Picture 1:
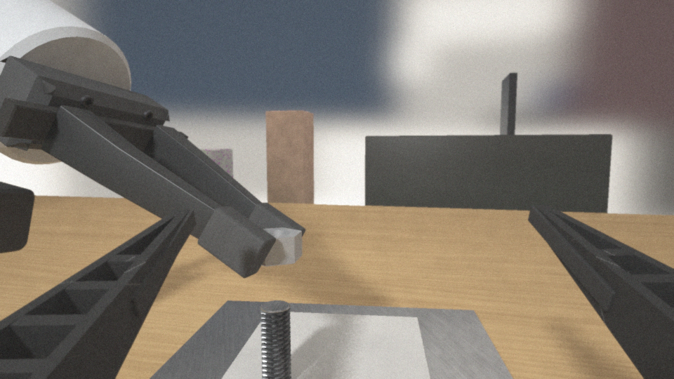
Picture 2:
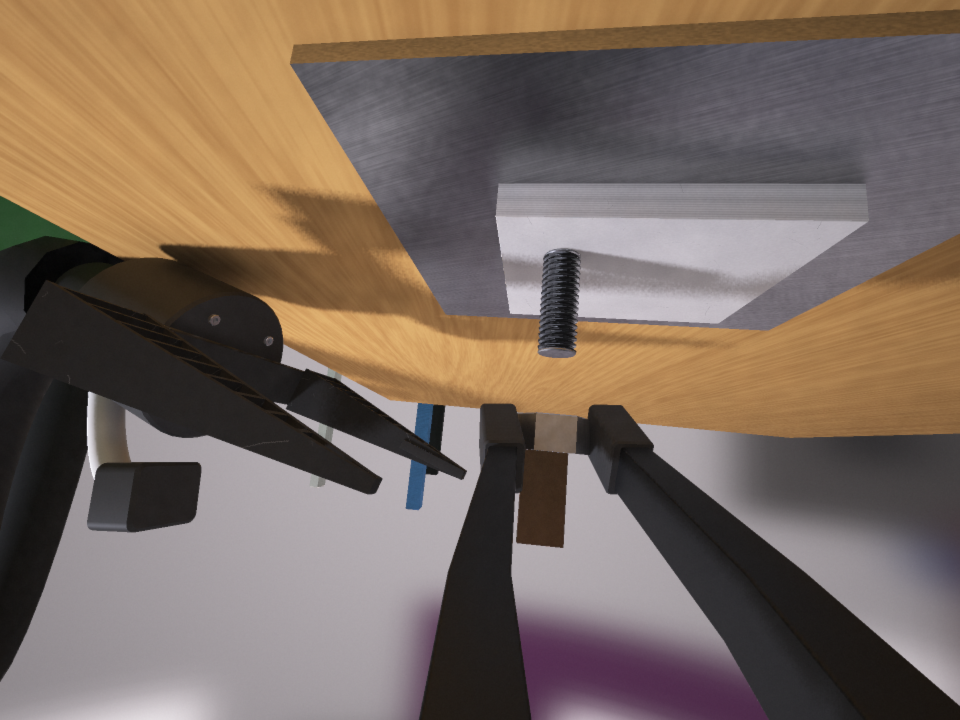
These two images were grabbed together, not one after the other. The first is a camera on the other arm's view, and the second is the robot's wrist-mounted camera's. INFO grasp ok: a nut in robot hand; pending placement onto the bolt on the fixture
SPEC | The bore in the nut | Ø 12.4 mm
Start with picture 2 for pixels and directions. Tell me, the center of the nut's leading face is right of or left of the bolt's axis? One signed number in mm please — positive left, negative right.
0.0
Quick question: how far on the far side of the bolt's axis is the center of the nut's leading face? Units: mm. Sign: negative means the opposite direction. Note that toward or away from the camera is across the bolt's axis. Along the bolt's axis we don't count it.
0.0
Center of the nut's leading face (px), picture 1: [274, 258]
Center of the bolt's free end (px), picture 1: [275, 305]
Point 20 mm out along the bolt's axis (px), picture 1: [274, 255]
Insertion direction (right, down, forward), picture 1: [0.00, 0.99, 0.10]
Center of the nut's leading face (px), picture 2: [552, 416]
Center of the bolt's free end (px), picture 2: [556, 354]
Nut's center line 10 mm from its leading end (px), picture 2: [550, 450]
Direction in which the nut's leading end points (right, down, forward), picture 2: [0.09, -0.98, 0.19]
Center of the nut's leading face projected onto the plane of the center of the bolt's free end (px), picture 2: [556, 354]
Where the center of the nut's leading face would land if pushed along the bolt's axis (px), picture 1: [275, 305]
